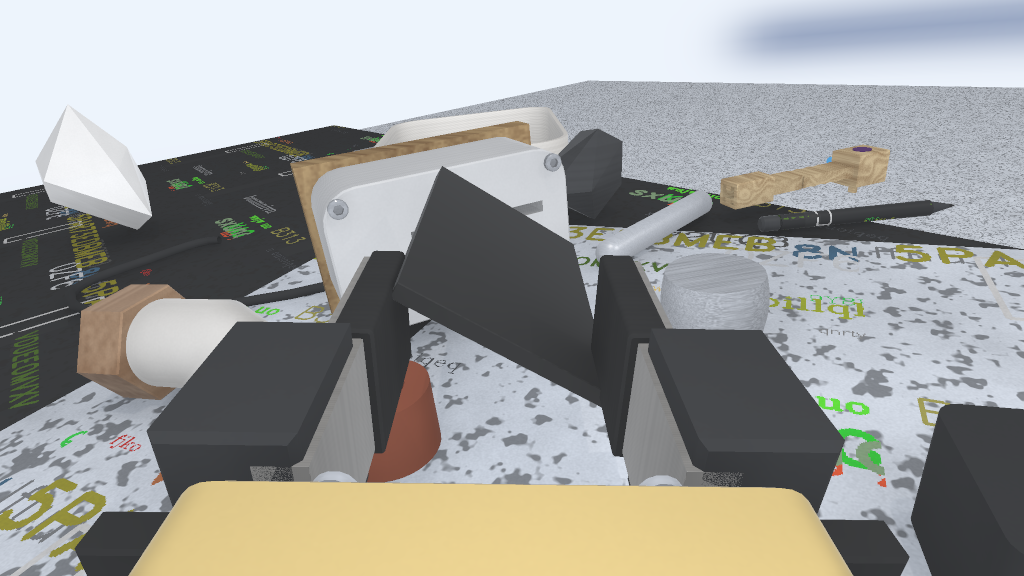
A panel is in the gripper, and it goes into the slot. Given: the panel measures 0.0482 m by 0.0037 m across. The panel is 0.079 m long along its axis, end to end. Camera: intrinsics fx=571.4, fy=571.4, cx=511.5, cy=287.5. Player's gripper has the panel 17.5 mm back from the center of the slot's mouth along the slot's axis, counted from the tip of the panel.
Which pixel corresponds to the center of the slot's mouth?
[480, 221]
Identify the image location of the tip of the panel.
[506, 210]
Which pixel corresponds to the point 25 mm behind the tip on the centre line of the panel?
[506, 241]
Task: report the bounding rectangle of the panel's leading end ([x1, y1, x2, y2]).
[436, 165, 573, 252]
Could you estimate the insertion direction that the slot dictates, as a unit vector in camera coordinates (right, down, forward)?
[-0.41, -0.35, 0.84]
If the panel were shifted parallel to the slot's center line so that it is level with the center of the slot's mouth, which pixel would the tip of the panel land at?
[485, 198]
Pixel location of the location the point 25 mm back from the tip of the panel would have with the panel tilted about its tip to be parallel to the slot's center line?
[543, 232]
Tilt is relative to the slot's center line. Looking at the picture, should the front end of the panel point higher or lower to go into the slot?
lower
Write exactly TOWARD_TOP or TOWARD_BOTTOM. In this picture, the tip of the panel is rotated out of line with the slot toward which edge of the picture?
TOWARD_TOP
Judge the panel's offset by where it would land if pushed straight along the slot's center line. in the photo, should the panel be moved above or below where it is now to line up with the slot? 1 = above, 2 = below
2
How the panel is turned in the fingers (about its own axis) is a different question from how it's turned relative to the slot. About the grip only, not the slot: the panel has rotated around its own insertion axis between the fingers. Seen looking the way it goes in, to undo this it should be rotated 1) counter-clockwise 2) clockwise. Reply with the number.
1
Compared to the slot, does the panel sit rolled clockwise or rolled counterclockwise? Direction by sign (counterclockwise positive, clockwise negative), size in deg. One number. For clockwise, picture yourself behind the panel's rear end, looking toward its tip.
-38
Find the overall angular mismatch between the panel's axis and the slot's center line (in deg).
24°
